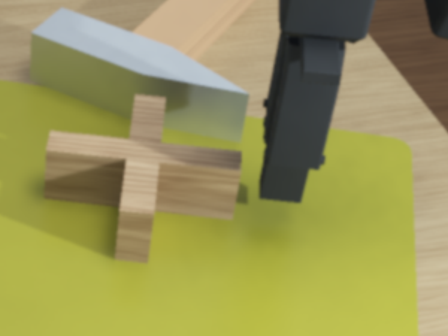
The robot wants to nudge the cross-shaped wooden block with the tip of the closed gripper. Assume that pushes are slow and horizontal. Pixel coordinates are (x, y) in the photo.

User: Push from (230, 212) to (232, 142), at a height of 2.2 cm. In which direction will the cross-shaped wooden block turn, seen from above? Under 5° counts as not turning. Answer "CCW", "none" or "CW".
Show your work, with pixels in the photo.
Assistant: In the photo, it goes mostly up.
The center of mass is at (141, 175). Projected to the push's height, it's at (142, 165).
The push's line passes right of the center of mass.
Pushing up, right of the center of mass, turns it counterclockwise.
Answer: CCW
